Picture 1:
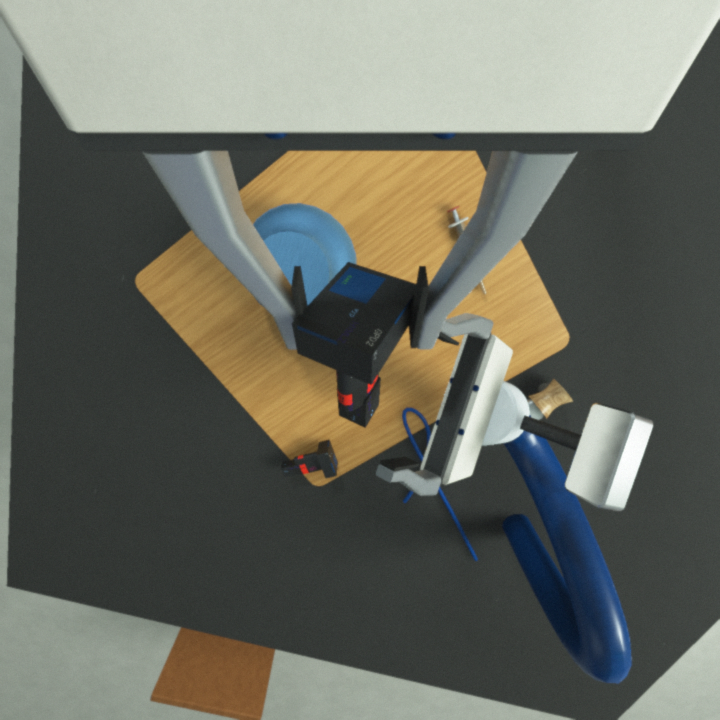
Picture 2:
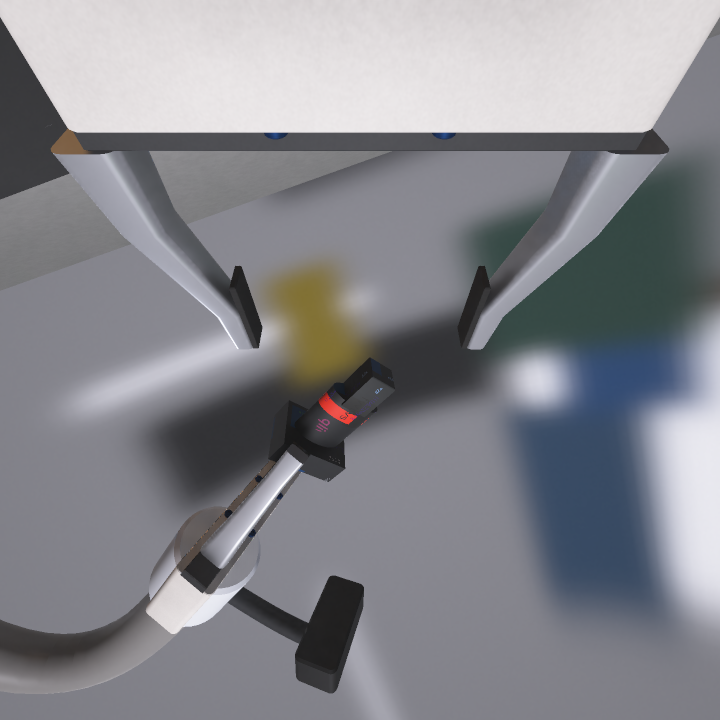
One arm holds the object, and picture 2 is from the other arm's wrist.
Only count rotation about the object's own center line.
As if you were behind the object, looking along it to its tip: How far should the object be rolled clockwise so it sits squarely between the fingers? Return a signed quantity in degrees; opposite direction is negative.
-28
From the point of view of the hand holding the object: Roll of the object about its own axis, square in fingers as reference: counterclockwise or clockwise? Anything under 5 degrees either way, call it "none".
clockwise
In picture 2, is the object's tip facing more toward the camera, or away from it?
toward
